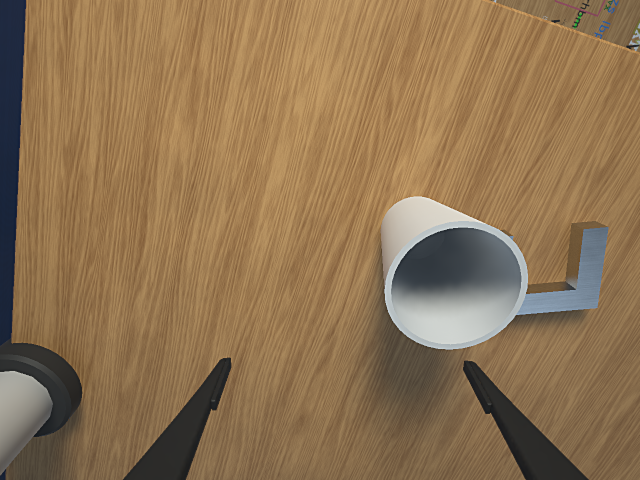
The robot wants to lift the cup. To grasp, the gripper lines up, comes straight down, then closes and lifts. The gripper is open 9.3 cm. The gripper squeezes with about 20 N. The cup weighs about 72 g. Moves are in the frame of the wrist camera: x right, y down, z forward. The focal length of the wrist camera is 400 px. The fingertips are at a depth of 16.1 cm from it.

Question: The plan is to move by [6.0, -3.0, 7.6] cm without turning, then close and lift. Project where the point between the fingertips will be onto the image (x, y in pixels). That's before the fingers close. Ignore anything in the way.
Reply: [439, 272]

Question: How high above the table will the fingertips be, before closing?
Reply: 8.3 cm

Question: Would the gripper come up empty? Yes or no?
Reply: No

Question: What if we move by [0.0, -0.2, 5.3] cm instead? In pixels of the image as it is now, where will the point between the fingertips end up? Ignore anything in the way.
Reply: [339, 329]

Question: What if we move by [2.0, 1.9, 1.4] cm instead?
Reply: [391, 397]

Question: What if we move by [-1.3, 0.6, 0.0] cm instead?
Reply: [314, 377]

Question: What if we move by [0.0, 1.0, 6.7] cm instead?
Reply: [339, 344]
